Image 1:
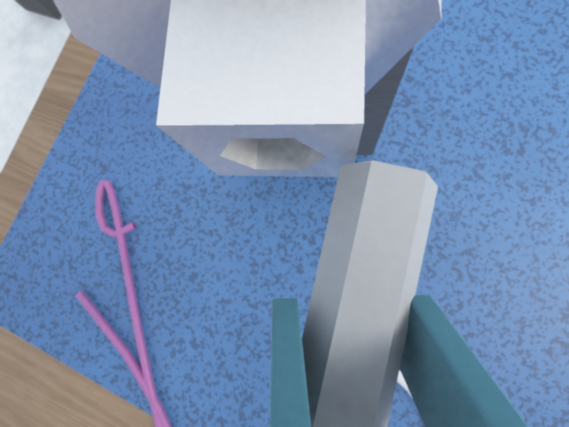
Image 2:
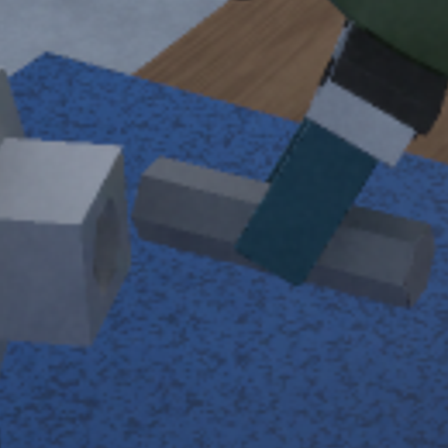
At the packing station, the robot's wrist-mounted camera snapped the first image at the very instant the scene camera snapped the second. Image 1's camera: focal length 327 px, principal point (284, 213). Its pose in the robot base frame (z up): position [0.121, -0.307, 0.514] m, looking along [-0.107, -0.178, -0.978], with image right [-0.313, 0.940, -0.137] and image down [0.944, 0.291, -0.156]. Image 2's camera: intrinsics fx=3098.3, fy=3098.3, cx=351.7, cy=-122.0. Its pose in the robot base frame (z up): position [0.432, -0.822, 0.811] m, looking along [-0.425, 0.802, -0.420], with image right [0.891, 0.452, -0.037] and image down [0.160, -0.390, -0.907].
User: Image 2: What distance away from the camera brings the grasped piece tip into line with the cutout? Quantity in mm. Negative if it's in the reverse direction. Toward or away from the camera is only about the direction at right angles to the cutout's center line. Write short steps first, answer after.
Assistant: Image 2: leading end at (148, 197), cutout at (106, 245)
Image 1: leading end at (388, 174), cutout at (272, 156)
Let g be the gap along the axis, d the offset away from image 2's camera, and s the offset downward in image 2
s ≈ -11.4 mm
In image 2 it looks 8.6 mm out along the axis: 0.96 g + 0.27 d = 8.6
In image 1 it looks 23.7 mm across the axis (right is positive): 0.93 d - 0.36 s = 23.7
Solving: g = 3.0 mm, d = 21.1 mm
=> -21.1

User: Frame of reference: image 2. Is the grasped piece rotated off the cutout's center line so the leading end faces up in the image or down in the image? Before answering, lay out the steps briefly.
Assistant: Leading end at (148, 197)
50 mm back along its center line: (349, 248)
If it were straight, that would be at (361, 213)
The difference has a component of 36.4 px down in the image
At about 4.46 px/mm, that's 36.4 / 4.46 = 8.2 mm
Its tail end leans asin(8.2 / 50) = 9° that way, so its leading end points up in the image
=> Up

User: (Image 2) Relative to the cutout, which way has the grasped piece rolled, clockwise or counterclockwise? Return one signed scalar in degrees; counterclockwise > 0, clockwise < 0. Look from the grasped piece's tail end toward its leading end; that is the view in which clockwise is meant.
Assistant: -3

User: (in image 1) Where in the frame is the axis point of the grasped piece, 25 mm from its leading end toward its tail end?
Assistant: (362, 296)

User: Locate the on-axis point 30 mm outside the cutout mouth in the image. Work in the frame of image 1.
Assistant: (263, 304)

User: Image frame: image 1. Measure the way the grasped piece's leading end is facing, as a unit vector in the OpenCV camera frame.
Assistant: [0.23, -0.97, 0.05]

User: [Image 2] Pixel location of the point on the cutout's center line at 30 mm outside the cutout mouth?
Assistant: (237, 255)

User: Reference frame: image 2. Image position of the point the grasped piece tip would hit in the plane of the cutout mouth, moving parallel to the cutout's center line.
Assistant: (135, 196)

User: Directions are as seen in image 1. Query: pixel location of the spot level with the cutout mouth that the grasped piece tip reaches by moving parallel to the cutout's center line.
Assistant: (388, 159)

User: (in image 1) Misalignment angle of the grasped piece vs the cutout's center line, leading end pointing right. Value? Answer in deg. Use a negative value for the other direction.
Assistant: 11

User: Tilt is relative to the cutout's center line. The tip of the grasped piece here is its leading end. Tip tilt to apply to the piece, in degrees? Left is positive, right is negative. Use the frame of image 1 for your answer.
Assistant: +11°
